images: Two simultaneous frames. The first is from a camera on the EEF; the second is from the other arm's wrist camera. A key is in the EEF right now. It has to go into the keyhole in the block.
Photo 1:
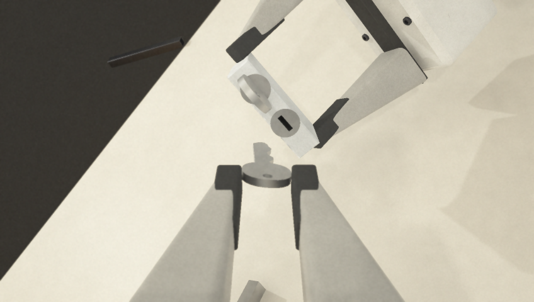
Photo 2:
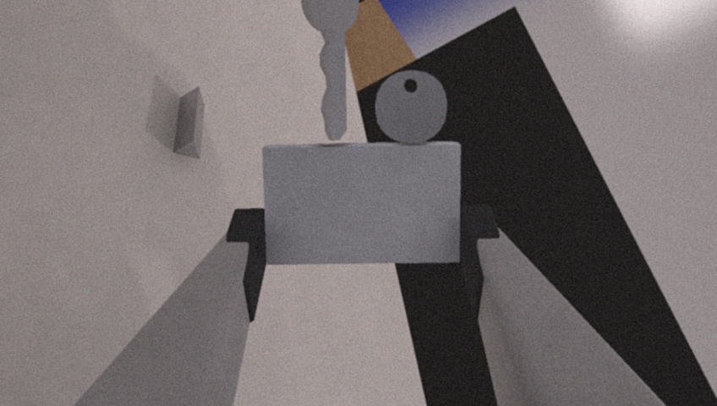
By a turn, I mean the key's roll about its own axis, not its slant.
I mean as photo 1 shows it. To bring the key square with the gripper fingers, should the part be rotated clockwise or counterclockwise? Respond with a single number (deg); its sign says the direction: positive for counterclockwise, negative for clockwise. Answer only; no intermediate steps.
+6

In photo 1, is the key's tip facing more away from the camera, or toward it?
Away
